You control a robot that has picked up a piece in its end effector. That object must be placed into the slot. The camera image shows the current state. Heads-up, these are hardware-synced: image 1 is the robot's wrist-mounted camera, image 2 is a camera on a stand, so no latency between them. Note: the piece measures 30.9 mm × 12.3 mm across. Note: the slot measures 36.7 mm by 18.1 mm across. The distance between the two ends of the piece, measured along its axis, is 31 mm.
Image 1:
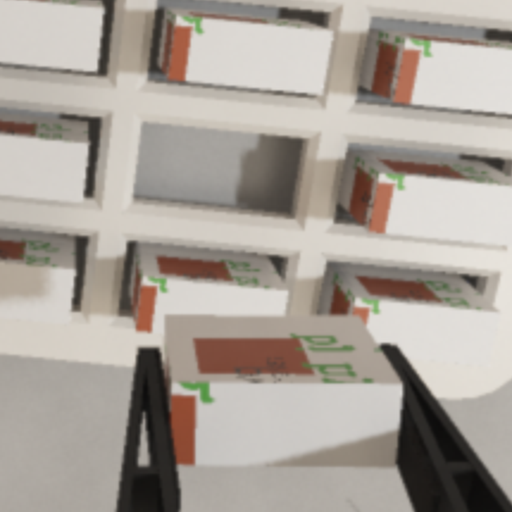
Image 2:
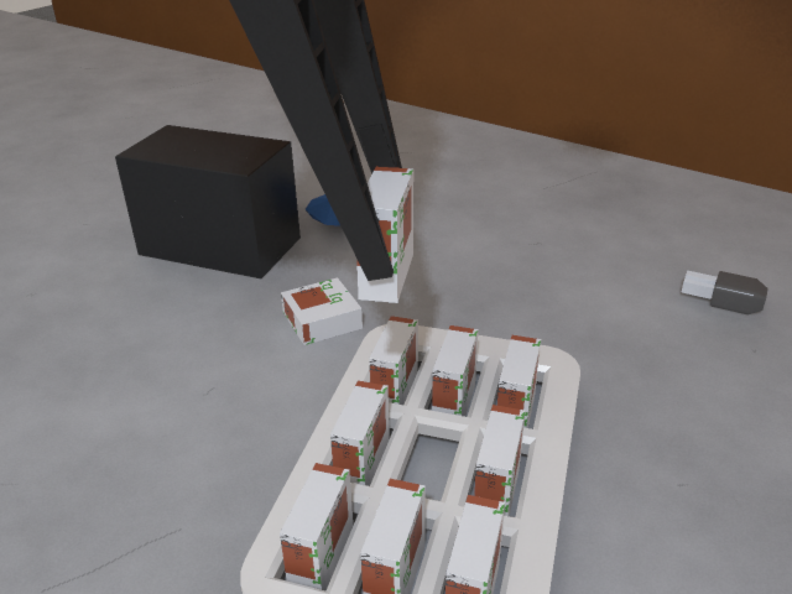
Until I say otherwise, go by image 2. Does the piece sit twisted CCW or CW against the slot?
It sits twisted 6° CCW.
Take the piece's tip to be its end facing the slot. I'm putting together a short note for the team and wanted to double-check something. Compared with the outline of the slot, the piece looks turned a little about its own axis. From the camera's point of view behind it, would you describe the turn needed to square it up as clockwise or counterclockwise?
Clockwise
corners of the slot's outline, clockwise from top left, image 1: [142, 122], [310, 139], [296, 221], [131, 204]
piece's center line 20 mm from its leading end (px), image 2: [386, 220]
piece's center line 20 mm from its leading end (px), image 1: [274, 395]
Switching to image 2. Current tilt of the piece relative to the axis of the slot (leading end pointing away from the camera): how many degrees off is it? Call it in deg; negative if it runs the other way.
-2
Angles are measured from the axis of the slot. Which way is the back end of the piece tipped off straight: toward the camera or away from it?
The back end is tipped away from the camera.
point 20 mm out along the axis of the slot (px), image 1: [231, 190]
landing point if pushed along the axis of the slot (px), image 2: [391, 448]
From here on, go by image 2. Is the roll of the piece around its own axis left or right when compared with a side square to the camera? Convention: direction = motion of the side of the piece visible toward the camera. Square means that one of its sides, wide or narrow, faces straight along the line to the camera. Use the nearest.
left
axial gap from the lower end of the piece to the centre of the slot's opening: 77.5 mm
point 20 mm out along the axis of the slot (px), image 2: [429, 416]
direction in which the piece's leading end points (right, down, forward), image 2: [0.01, 0.85, 0.53]
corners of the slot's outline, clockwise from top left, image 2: [418, 419], [462, 427], [440, 497], [392, 487]
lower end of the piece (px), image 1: [259, 351]
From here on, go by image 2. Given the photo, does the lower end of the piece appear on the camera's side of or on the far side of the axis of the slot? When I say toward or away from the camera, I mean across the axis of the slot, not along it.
far side
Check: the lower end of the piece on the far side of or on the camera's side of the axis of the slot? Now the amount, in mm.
4.2 mm to the far side
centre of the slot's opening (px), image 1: [220, 172]
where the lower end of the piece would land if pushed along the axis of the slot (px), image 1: [209, 238]
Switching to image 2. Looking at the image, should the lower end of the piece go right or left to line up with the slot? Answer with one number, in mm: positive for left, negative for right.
-14.1
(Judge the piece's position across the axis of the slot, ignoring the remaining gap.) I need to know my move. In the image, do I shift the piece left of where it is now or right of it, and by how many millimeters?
Right of it, 14.1 mm
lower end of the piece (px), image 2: [387, 276]
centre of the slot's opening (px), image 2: [428, 456]
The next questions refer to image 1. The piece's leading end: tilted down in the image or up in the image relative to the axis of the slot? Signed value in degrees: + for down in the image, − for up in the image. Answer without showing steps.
0
